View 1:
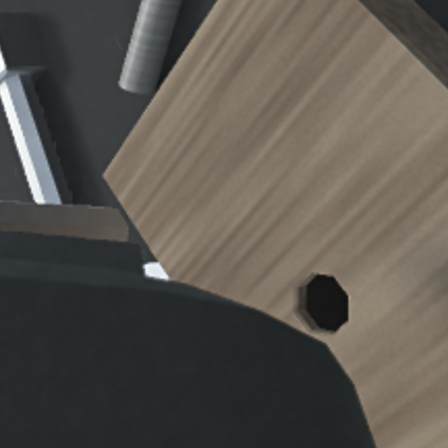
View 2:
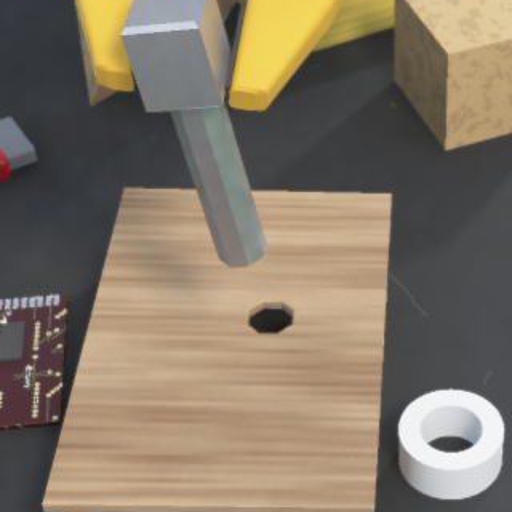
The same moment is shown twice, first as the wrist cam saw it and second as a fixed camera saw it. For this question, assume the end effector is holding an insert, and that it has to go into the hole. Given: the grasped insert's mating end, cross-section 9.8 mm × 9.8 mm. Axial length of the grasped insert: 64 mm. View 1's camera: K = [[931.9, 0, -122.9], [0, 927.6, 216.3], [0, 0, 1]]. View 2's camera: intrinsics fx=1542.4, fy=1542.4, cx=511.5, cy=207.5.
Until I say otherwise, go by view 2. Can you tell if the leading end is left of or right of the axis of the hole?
left
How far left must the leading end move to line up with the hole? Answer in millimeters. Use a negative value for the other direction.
-4.8
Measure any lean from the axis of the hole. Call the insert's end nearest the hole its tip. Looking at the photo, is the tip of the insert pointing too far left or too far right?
It's pointing too far right.
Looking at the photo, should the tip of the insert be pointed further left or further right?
It should be pointed further left.
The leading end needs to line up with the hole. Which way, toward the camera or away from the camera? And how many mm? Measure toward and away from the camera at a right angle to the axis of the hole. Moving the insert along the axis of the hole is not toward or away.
away, 18.2 mm
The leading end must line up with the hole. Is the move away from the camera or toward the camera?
away
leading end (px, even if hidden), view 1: [108, 235]
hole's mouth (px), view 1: [320, 303]
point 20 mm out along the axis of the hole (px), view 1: [238, 317]
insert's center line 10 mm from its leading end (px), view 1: [64, 234]
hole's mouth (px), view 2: [270, 316]
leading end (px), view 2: [243, 252]
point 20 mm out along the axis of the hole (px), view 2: [265, 254]
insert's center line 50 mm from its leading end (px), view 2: [184, 66]
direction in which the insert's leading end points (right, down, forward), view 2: [0.11, 0.74, 0.66]
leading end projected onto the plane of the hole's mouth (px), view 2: [253, 373]
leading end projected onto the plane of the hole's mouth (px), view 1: [267, 218]
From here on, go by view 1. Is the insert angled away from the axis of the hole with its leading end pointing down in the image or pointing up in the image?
down
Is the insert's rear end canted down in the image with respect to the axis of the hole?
no
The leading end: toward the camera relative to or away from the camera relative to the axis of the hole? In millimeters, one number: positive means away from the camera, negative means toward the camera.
+8.2
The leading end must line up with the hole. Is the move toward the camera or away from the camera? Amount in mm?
toward, 8.2 mm
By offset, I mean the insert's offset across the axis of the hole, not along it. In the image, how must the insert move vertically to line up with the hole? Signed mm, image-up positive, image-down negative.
-17.0 mm
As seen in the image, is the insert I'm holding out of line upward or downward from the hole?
upward
